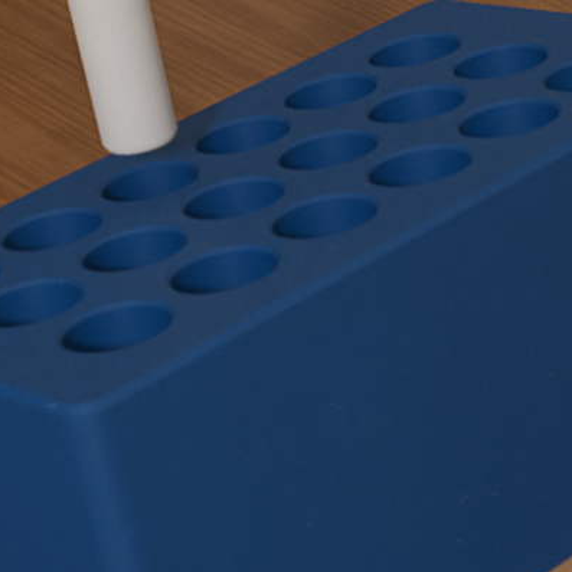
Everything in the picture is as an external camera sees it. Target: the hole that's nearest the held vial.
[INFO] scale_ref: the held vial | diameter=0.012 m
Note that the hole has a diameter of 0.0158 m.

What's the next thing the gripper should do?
It's lined up and straight, so slide it straight in.
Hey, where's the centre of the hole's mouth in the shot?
(149, 180)
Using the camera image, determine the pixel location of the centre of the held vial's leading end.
(141, 140)
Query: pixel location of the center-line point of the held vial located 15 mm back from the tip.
(119, 49)
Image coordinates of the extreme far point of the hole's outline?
(145, 164)
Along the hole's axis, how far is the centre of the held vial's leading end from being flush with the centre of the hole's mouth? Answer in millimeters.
6.3 mm
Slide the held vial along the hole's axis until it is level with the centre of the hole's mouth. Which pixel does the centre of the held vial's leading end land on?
(149, 178)
